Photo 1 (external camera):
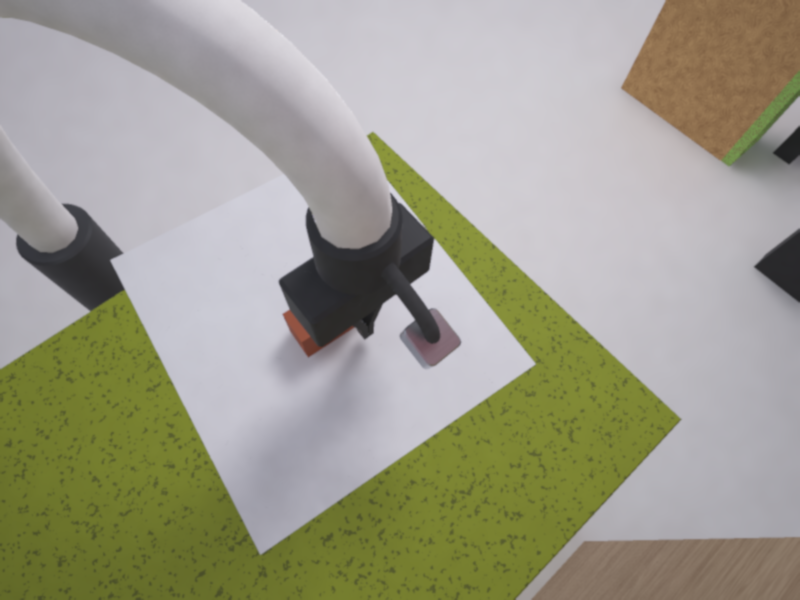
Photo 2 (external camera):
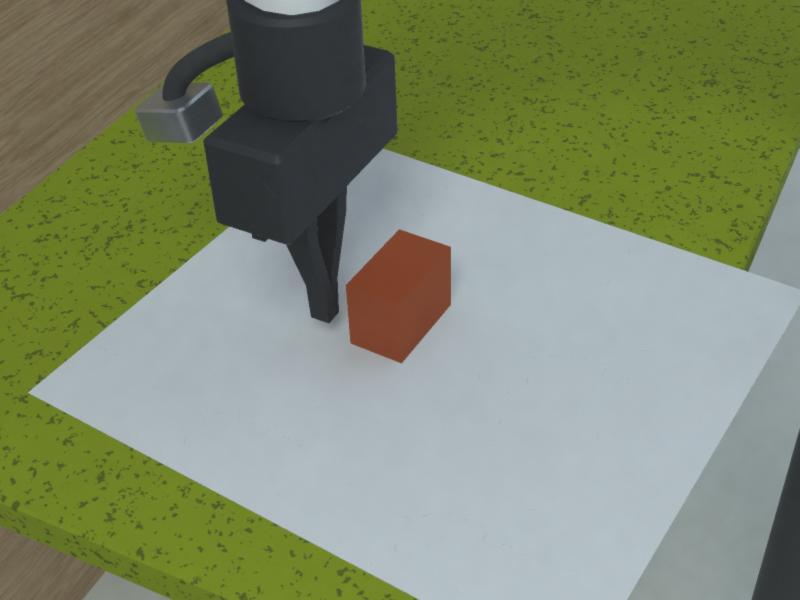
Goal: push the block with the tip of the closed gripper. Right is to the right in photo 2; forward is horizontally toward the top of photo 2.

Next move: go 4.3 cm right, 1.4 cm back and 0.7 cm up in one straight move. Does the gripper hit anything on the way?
Yes
